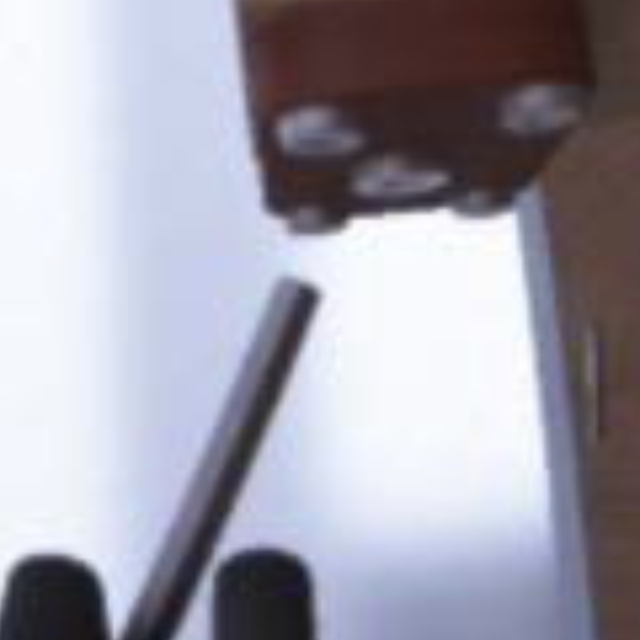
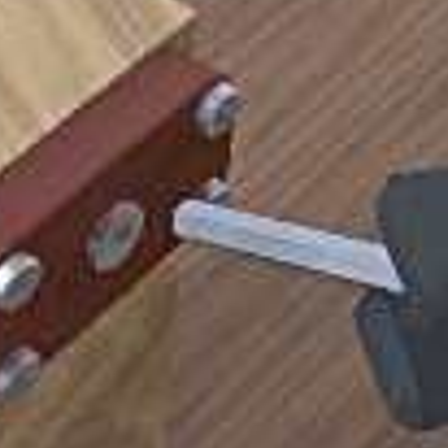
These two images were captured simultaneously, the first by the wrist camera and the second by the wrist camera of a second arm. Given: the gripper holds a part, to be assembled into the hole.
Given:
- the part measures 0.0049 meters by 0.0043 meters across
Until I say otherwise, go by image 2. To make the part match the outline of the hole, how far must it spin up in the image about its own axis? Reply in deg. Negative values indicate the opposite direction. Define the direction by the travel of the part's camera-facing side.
0

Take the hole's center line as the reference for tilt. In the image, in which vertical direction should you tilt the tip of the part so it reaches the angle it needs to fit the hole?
Up

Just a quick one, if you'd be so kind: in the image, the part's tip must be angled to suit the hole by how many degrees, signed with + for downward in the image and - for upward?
-14°

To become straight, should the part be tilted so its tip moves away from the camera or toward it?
It should be tilted so its tip moves toward the camera.

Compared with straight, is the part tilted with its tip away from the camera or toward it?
It's tilted with its tip away from the camera.

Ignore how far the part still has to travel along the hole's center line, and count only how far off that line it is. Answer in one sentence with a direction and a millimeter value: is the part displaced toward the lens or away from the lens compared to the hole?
It is displaced 7.6 mm toward the lens.

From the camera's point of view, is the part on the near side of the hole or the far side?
The near side.
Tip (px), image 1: [302, 283]
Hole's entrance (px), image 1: [401, 184]
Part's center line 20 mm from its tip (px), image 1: [217, 483]
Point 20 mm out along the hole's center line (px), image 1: [422, 392]
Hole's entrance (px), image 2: [120, 239]
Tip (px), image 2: [184, 219]
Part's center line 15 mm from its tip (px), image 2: [282, 244]
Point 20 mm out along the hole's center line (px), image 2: [249, 326]
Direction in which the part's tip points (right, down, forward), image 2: [-0.72, -0.17, 0.67]
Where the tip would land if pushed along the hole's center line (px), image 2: [126, 181]
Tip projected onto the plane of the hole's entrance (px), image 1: [295, 191]
